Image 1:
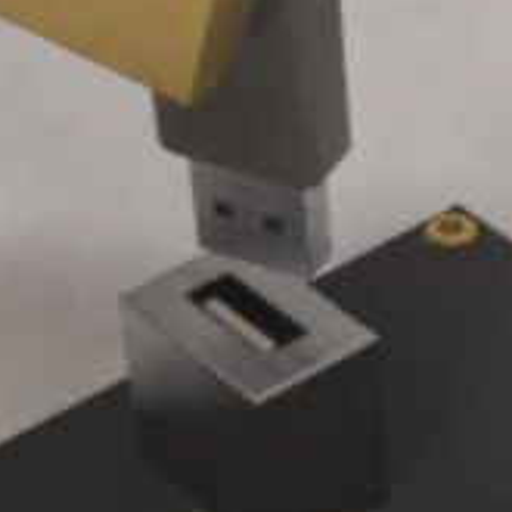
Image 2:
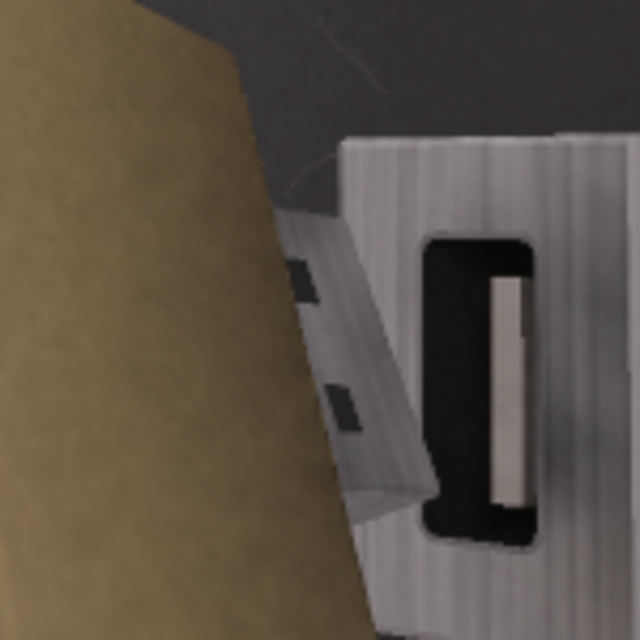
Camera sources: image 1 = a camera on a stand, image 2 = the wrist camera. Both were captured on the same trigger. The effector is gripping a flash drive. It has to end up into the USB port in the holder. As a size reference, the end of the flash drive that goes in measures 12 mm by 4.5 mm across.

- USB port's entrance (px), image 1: x=246, y=313
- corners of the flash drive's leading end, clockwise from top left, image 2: x=262, y=256, x=348, y=216, x=445, y=494, x=351, y=528
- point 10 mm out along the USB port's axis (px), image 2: x=351, y=388
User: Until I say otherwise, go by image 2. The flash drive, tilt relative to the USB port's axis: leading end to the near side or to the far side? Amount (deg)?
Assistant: far side, 1.6 deg
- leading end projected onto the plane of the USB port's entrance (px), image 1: x=270, y=305
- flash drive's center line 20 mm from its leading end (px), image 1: x=247, y=74
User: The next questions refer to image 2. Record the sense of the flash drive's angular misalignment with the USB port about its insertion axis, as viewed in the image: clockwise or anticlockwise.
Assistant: anticlockwise
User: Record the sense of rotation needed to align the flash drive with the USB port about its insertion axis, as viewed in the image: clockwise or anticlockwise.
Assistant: clockwise
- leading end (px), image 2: x=349, y=370
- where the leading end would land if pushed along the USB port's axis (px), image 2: x=427, y=371
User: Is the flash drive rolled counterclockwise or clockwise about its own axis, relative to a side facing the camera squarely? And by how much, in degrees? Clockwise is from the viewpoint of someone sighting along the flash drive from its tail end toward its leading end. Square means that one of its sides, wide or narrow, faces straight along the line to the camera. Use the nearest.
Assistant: counterclockwise, 24.0 deg
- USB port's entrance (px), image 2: x=478, y=388
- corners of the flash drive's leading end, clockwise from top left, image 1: x=221, y=220, x=334, y=254, x=310, y=283, x=197, y=248
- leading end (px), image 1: x=265, y=251
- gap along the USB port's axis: 6.3 mm
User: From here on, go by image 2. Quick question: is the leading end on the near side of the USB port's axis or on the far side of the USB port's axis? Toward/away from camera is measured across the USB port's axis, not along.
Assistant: far side
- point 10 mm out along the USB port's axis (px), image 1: x=237, y=226
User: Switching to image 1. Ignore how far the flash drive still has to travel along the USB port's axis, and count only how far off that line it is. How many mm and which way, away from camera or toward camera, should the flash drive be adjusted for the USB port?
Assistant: 0.8 mm toward the camera.
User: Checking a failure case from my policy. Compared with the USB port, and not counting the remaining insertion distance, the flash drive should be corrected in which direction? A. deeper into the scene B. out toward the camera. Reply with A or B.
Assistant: B
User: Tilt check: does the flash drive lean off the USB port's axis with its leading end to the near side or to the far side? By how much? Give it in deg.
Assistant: far side, 2.7 deg
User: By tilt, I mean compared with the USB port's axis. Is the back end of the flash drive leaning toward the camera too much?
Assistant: Yes
